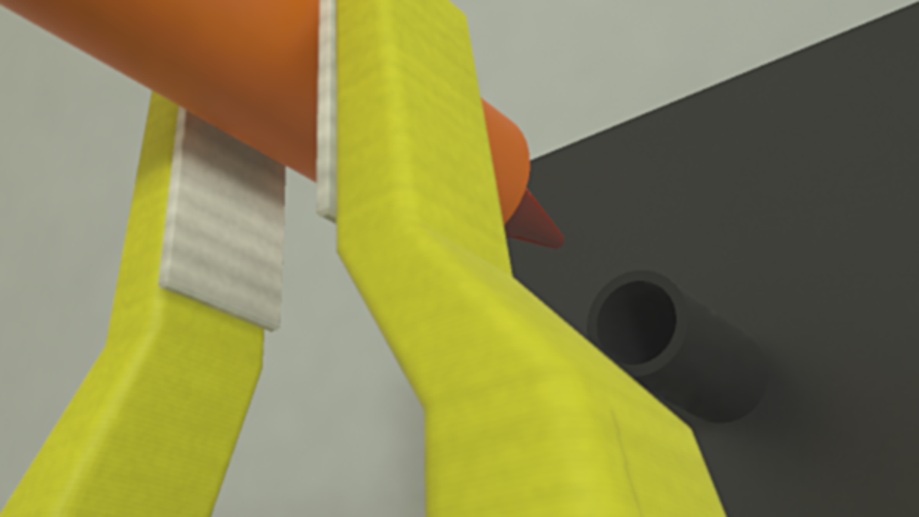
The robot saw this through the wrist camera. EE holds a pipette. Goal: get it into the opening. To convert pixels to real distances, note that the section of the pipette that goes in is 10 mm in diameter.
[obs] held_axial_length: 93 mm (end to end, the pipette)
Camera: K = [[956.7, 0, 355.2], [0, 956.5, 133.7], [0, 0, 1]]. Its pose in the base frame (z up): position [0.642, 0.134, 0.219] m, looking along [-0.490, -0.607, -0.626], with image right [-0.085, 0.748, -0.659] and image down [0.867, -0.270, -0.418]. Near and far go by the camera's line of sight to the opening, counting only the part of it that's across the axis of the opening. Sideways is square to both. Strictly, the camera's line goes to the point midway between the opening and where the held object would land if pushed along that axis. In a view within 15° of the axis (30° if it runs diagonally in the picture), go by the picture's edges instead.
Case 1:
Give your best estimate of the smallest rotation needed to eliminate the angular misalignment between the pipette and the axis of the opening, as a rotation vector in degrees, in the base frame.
[0, 0, 0]
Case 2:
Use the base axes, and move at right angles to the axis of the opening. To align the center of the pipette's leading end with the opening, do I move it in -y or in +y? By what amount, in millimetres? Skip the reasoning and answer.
+y, 3 mm
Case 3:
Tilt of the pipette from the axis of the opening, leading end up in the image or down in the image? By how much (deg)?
0°
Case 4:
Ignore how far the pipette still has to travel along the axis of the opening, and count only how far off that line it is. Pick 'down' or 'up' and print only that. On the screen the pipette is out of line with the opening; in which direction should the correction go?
down
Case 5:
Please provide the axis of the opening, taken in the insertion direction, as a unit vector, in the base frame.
[0.00, 0.00, -1.00]
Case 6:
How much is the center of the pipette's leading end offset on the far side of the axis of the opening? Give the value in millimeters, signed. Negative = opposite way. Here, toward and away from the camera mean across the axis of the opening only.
6
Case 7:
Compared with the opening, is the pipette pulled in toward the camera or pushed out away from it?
Pushed out
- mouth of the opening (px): [635, 322]
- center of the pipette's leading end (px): [557, 241]
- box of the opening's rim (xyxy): [596, 280, 676, 364]
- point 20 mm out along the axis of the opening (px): [555, 272]
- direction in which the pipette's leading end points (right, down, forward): [0.66, 0.42, 0.63]
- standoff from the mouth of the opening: 15 mm
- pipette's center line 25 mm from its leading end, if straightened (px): [438, 163]
